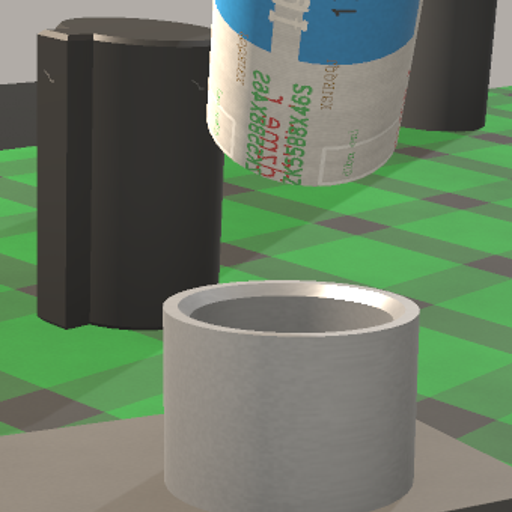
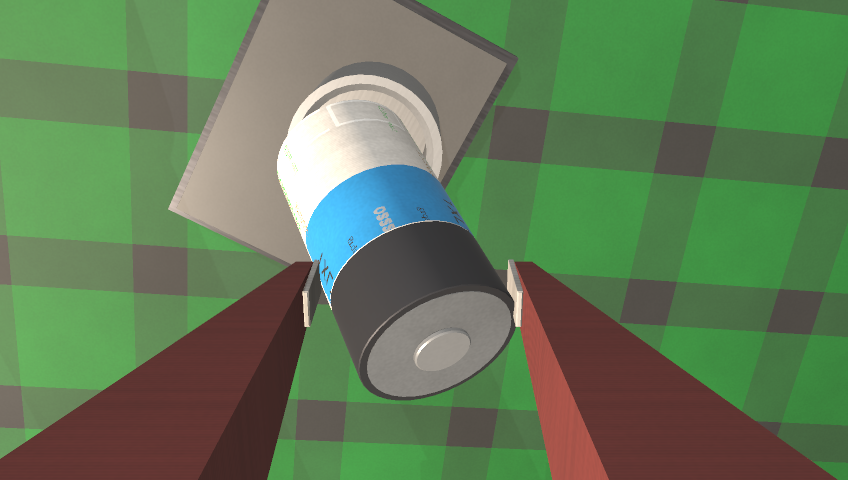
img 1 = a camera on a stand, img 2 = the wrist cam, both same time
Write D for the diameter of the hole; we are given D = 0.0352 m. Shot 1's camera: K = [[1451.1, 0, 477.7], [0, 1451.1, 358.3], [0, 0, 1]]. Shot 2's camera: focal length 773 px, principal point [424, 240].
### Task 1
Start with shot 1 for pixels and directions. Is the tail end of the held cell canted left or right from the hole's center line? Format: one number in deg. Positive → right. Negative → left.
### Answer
5
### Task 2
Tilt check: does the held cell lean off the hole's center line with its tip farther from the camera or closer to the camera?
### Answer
Farther
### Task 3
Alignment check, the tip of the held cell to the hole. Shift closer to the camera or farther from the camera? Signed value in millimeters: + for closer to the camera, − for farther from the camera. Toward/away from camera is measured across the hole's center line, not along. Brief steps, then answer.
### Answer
Shot 1: tip at [303, 123], hole at [292, 306]
Shot 2: tip at [343, 157], hole at [364, 153]
Let g be the gap along the axis, d the offset away from shot 1's camera, and s the offset to the right in shot 1
s ≈ 1.4 mm
In shot 1 it looks 31.5 mm out along the axis: 0.98 g + 0.22 d = 31.5
In shot 2 it looks -4.5 mm across the axis (right is positive): -0.8 d + 0.61 s = -4.5
Solving: g = 30.6 mm, d = 6.7 mm
=> 6.7
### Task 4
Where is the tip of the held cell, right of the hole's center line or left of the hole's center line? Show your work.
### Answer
Tip at [303, 123], hole at [292, 306]
Gap along the axis ≈ 30.8 mm
Pushed straight in, it lands at [300, 298]
Its miss has a component of 8.0 px right
Scale that way ≈ 5.73 px/mm
Offset = 8.0 / 5.73 = 1.4 mm
=> Right
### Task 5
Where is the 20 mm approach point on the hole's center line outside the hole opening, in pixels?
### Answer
[294, 191]
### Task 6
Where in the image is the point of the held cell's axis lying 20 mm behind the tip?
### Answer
[314, 27]
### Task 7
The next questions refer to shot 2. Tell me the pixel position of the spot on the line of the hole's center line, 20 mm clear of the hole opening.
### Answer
[358, 171]
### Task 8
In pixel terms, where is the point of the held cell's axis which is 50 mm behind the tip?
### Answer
[419, 305]
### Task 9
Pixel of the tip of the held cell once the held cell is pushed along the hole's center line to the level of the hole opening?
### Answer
[354, 131]
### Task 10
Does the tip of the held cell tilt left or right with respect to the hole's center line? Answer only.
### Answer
Left
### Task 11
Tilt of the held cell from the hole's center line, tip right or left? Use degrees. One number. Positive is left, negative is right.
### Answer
22
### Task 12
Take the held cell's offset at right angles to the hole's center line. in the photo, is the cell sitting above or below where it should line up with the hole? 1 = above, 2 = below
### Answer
1
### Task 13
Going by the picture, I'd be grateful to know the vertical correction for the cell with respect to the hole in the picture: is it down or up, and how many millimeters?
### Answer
Down, 6.3 mm
